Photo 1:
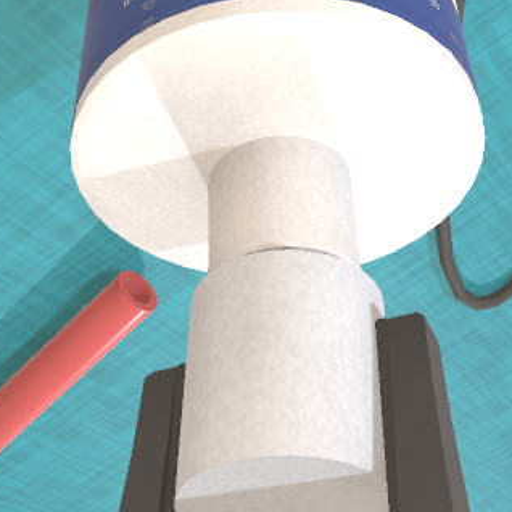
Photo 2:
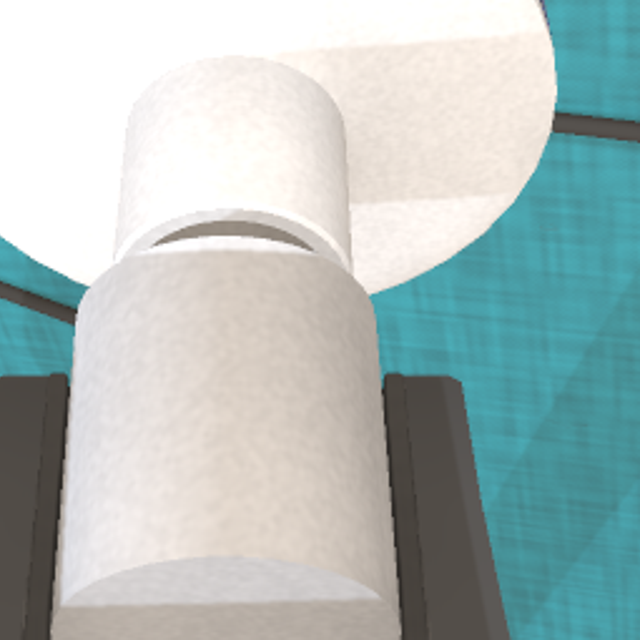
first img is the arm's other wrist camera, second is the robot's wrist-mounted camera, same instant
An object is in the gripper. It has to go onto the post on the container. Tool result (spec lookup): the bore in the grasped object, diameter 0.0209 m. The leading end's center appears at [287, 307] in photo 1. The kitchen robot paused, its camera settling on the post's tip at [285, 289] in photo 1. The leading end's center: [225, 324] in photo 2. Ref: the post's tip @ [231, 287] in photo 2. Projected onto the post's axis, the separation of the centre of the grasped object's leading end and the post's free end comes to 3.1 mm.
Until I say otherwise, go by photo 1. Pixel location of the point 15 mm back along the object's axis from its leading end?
[287, 420]
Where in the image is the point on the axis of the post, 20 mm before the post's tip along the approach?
[293, 443]
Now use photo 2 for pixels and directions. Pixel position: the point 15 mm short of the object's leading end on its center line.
[225, 501]
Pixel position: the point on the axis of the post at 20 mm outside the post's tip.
[226, 511]
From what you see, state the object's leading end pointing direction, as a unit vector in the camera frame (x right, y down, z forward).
[0.00, -0.71, 0.71]
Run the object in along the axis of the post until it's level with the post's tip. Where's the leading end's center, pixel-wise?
[226, 293]
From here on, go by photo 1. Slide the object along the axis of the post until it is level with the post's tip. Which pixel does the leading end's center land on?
[286, 285]
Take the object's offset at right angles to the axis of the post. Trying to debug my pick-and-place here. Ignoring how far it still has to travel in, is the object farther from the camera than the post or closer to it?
Closer
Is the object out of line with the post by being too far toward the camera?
Yes
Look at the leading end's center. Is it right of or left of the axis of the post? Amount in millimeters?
0 mm
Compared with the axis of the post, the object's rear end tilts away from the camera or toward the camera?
Toward
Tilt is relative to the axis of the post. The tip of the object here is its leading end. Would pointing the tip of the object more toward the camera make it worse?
No
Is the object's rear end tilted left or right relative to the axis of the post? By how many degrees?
2.5° left
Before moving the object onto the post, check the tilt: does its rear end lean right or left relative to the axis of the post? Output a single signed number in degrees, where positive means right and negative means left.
-2.5
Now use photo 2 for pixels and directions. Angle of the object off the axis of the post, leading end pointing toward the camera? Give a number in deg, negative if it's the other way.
4.0
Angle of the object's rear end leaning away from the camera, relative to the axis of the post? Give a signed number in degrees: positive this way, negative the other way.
4.0
